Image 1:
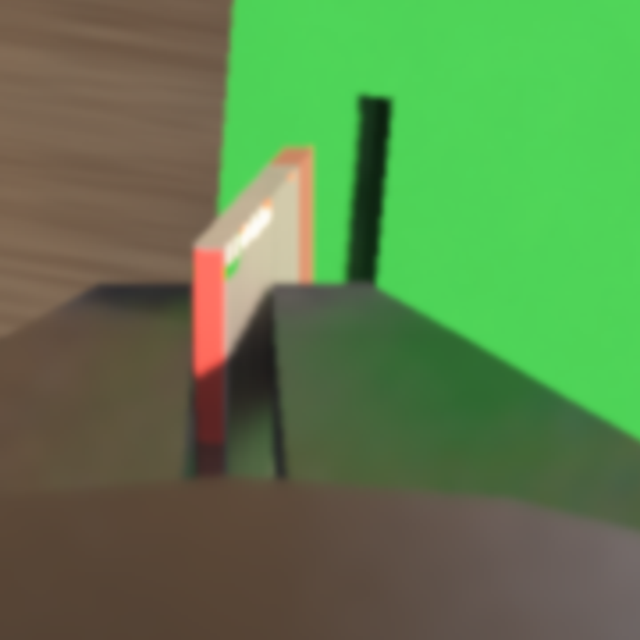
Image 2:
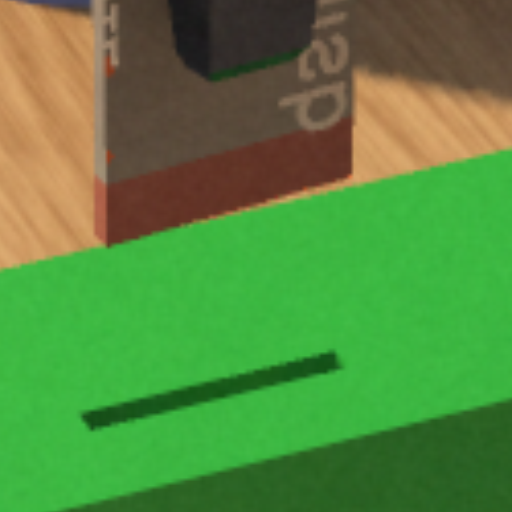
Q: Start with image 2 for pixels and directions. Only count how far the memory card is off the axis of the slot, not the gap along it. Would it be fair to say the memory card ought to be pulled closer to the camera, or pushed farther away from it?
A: pushed

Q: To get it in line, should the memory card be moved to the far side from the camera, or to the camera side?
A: To the far side from the camera, 1.5 mm.

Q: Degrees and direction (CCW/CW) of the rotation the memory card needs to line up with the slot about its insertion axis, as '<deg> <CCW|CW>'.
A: 4 CW

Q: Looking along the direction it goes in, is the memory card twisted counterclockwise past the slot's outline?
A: Yes.

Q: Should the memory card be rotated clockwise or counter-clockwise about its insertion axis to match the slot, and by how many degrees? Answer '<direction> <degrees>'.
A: clockwise 4

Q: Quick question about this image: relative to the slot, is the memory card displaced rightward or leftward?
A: It's displaced rightward.

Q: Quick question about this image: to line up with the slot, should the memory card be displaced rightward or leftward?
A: It should be displaced leftward.

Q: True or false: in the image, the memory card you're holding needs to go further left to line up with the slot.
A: True
